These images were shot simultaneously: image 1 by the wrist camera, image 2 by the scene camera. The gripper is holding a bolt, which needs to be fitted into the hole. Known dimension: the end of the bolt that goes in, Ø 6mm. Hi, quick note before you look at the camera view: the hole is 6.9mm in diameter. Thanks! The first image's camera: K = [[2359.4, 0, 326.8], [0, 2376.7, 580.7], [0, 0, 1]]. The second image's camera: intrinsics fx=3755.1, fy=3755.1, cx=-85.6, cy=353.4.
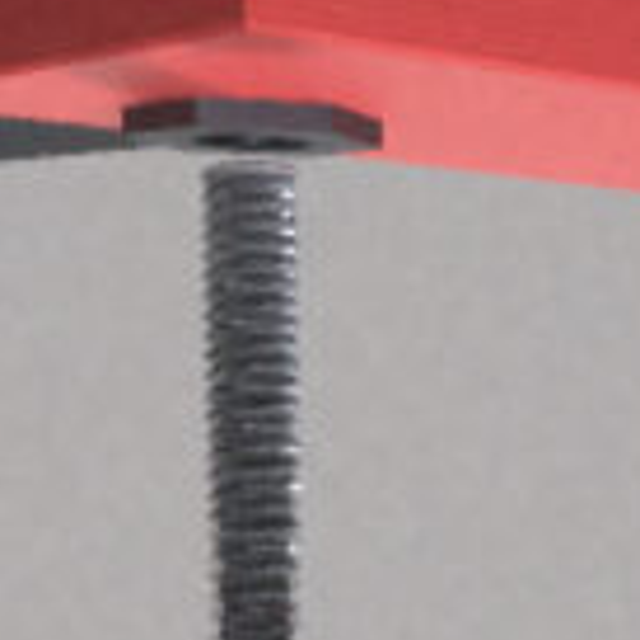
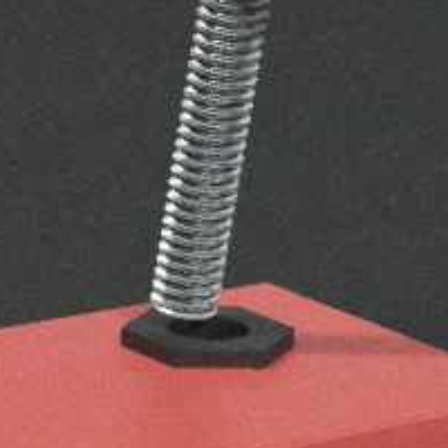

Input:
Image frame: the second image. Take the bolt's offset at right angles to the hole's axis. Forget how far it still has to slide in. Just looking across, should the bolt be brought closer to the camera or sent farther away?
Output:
closer
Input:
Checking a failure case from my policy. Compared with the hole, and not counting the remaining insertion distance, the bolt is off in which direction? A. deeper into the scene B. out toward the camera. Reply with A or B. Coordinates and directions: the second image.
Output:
A
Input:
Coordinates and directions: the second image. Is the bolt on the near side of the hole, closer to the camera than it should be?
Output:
No
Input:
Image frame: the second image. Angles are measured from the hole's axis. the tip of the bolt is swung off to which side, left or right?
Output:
left
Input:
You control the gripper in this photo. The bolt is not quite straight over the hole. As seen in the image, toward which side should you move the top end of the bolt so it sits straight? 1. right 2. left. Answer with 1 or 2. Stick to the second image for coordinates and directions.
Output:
2
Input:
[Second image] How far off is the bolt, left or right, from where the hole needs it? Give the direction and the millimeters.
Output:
2 mm left
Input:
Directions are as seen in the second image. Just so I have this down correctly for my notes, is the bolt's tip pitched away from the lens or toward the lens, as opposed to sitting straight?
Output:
Away
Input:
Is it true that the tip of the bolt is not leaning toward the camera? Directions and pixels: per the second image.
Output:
Yes
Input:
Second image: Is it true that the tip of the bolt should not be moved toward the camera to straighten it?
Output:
No
